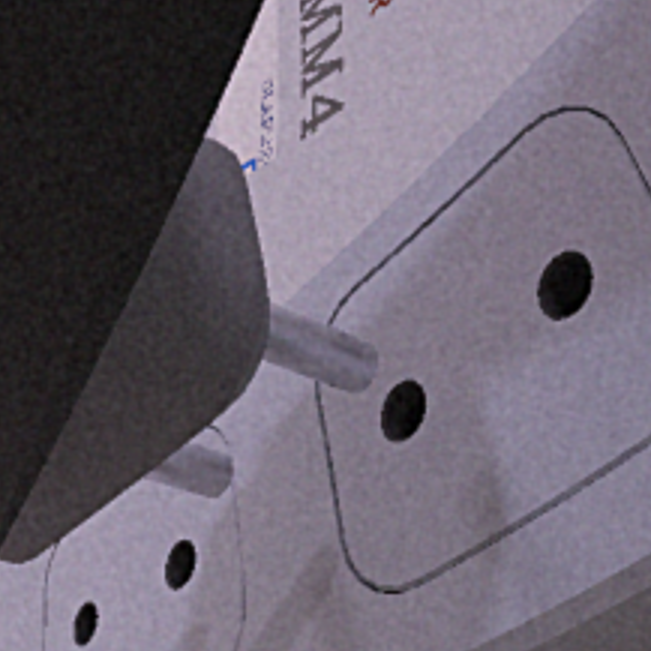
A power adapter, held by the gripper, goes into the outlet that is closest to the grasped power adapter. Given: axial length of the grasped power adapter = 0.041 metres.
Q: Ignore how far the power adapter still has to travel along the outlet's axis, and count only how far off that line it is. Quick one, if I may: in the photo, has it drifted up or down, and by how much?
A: Down, 11.6 mm
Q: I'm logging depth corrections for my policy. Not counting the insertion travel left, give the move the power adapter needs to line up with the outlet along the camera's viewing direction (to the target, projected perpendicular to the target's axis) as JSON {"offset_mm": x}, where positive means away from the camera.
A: {"offset_mm": -10.9}
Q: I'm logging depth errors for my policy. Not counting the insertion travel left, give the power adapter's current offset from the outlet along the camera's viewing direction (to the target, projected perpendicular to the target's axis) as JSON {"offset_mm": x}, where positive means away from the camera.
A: {"offset_mm": 10.9}
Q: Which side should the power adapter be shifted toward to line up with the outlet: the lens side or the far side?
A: the lens side
